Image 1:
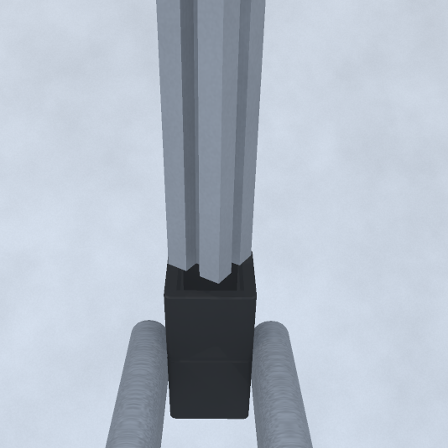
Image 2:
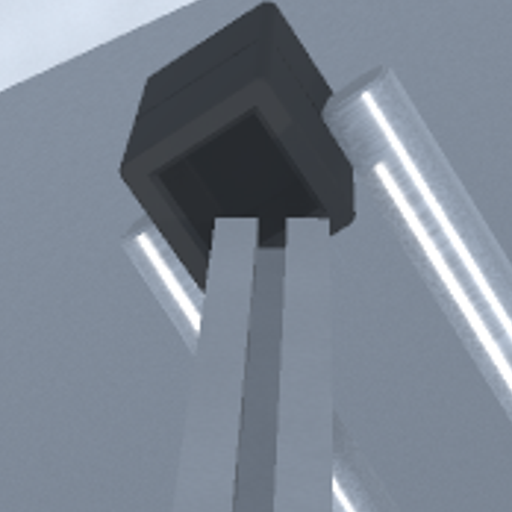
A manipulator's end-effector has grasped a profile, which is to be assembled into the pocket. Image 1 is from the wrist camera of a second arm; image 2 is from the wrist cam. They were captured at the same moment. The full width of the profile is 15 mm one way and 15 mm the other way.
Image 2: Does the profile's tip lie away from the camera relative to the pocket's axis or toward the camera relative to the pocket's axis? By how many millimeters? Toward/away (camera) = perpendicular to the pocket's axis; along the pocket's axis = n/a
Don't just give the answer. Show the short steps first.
Image 2: leading end at (272, 271), pocket at (237, 193)
Image 1: leading end at (210, 259), pocket at (210, 271)
Let g be the gap along the axis, d the offset away from image 2's camera, and s the offset to the right in image 2
s ≈ 5.6 mm
In image 2 it looks 9.7 mm out along the axis: 0.3 g + 0.95 d - 0.03 s = 9.7
In image 1 it looks 2.9 mm out along the axis: 0.82 g - 0.45 d - 0.35 s = 2.9
Solving: g = 9.9 mm, d = 7.3 mm
So: Away, 7.3 mm

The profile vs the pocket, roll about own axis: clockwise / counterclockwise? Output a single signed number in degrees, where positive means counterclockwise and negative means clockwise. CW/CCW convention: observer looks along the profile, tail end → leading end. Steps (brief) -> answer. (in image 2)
Across its leading end, its midline runs from (216, 270) to (328, 272)
Matched to the pocket, that would run from (225, 300) to (319, 242)
So it's rolled about 34° clockwise
So: -34

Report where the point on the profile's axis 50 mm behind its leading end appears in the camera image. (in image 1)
(211, 49)

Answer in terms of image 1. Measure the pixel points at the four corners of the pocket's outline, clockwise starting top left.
(182, 255), (238, 255), (240, 288), (180, 288)

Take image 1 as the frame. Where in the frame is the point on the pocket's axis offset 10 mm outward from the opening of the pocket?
(210, 240)

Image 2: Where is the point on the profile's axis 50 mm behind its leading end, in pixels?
(262, 422)

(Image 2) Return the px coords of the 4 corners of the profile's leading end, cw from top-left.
(215, 217), (329, 218), (326, 325), (216, 323)

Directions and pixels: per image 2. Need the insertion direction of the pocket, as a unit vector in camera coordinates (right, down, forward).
[0.04, -0.43, 0.90]

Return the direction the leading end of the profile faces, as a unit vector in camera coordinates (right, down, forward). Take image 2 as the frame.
[0.04, -0.43, 0.90]

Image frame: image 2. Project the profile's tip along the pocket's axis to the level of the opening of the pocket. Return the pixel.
(273, 247)

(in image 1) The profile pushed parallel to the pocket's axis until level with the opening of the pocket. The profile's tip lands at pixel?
(209, 290)
